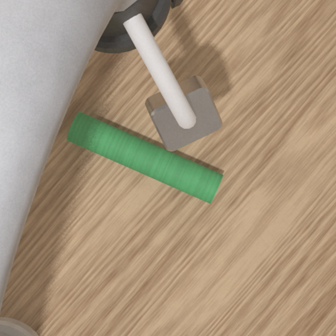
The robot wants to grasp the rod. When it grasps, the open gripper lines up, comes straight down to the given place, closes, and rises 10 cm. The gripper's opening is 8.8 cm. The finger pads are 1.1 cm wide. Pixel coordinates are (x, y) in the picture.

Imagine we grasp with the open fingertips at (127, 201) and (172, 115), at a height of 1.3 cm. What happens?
It's held firmly, and lifts cleanly.
